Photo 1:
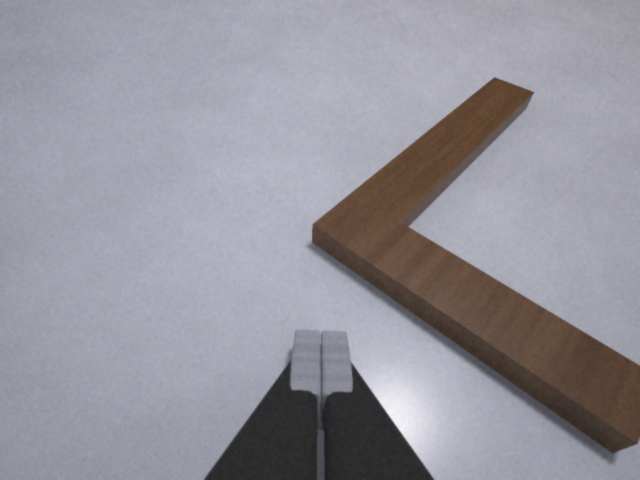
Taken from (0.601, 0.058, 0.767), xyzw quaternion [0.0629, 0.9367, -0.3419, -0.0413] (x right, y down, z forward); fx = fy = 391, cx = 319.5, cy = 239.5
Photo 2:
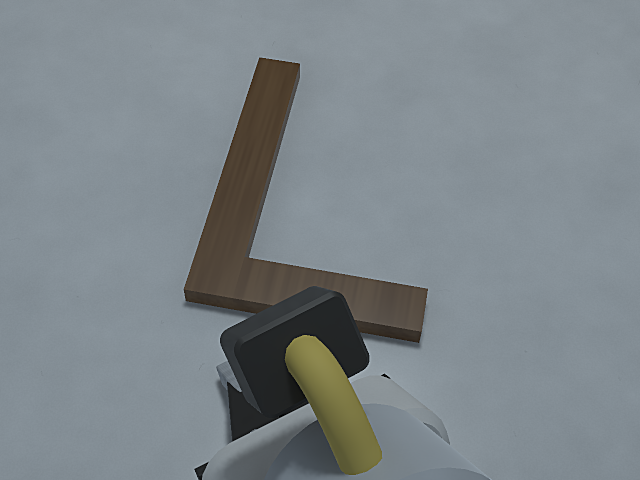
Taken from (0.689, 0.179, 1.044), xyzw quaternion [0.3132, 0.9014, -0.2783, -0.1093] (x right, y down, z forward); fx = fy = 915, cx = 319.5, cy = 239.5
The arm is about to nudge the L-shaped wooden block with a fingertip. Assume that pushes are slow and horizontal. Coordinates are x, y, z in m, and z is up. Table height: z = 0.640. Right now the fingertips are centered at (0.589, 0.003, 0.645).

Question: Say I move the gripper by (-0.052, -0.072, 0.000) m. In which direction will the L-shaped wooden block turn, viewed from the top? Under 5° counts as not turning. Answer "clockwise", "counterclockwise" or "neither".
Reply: clockwise

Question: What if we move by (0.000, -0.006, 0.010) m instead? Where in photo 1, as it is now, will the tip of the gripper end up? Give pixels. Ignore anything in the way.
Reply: (318, 314)

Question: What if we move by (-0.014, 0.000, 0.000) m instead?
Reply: (361, 340)

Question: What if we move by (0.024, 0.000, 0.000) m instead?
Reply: (246, 354)

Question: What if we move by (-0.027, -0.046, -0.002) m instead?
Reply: (367, 237)

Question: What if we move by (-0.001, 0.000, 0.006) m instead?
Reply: (323, 336)

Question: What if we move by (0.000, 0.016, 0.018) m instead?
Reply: (331, 370)
